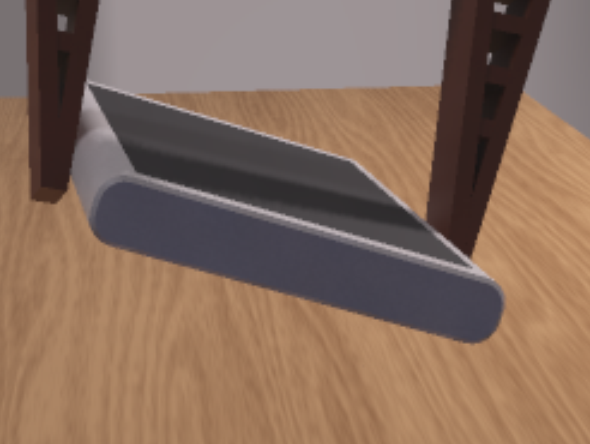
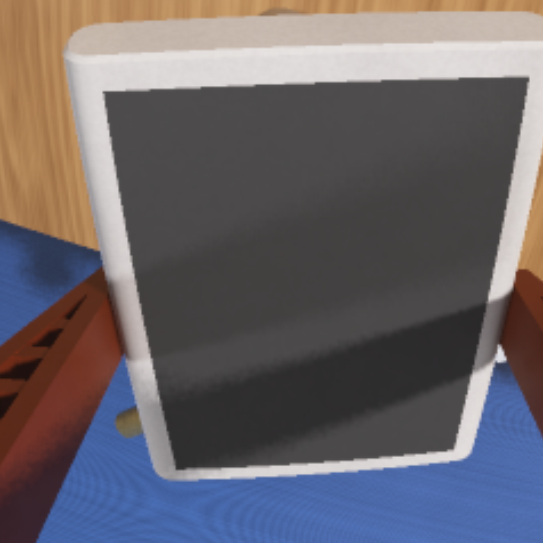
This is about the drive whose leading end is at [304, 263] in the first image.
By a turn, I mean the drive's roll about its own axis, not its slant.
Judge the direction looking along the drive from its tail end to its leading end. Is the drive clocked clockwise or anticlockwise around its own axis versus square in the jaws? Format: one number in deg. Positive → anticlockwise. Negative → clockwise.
5
